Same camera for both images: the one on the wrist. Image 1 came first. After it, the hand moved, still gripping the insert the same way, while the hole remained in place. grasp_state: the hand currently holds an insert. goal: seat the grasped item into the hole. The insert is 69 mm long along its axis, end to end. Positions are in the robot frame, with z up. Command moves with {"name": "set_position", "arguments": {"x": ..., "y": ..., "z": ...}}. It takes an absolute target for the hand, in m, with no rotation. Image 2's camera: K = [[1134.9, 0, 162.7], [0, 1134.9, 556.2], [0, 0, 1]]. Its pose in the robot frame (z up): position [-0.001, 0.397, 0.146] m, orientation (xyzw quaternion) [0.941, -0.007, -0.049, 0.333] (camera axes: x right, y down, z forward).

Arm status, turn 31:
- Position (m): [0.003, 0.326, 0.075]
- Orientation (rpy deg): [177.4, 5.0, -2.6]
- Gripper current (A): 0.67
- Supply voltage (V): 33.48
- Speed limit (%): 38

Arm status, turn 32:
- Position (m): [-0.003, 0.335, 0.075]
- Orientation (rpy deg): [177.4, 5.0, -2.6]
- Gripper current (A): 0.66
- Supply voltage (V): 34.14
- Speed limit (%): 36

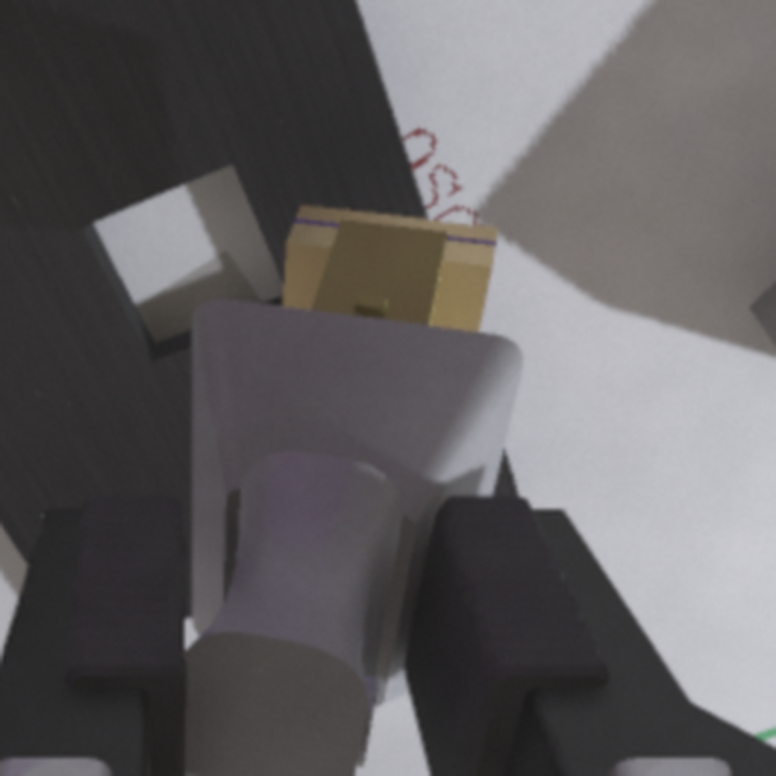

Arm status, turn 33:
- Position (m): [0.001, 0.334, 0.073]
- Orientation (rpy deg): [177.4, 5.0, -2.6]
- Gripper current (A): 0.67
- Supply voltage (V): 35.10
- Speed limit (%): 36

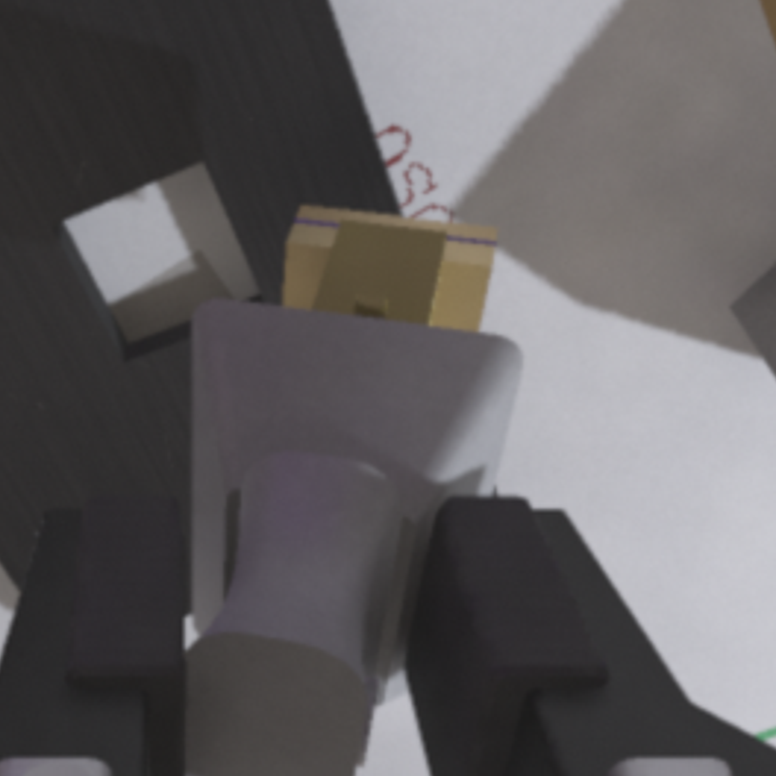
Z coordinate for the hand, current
0.073
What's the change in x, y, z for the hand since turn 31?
[-0.002, 0.008, -0.002]
